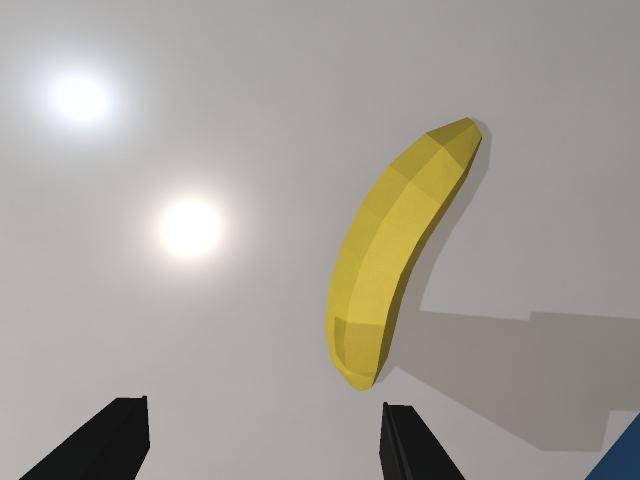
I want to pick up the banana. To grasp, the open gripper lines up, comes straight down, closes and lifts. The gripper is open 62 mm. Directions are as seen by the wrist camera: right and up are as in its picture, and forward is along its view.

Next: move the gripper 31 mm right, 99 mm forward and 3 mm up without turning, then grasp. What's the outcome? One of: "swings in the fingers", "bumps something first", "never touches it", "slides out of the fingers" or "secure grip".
secure grip

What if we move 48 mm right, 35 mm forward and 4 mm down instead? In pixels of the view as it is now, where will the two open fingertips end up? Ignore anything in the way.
[327, 393] and [508, 398]

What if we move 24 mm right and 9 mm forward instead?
[245, 409] and [461, 415]

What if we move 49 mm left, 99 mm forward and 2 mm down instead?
[120, 347] and [251, 351]
